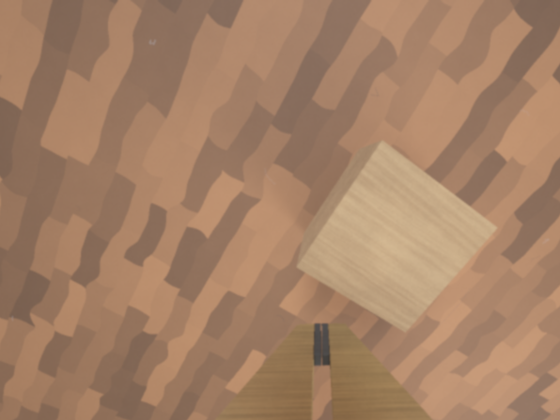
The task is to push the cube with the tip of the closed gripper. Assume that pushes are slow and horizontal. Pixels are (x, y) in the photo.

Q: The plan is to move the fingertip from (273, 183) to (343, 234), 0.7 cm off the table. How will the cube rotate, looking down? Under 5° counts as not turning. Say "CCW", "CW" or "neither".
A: CCW
